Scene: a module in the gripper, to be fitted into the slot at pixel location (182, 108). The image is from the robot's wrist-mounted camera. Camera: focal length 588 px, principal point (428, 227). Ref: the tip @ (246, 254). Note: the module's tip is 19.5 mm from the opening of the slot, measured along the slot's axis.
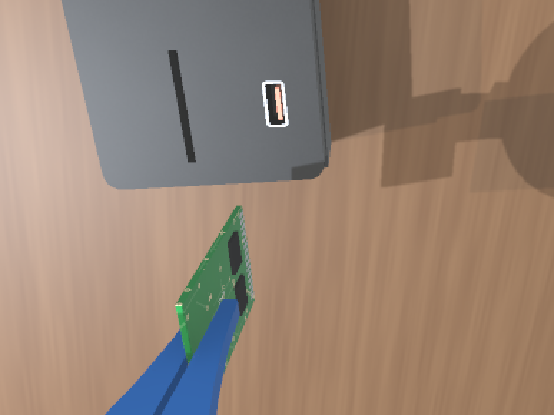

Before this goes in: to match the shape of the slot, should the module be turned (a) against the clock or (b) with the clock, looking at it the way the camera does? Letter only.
a

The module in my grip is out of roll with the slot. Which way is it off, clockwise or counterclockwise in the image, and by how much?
Clockwise, by 2°.

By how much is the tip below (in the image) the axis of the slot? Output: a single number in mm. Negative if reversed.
40.5

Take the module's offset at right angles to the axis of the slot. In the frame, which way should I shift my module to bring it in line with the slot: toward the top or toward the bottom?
top

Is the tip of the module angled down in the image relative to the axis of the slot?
no

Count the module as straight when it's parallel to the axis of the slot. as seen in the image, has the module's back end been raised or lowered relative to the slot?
it's been lowered.

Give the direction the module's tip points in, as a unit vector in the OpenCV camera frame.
[-0.02, -0.47, 0.88]

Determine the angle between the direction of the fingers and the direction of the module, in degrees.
0

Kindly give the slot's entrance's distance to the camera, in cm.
19.5 cm

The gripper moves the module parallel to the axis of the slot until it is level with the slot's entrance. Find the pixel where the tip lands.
(255, 229)
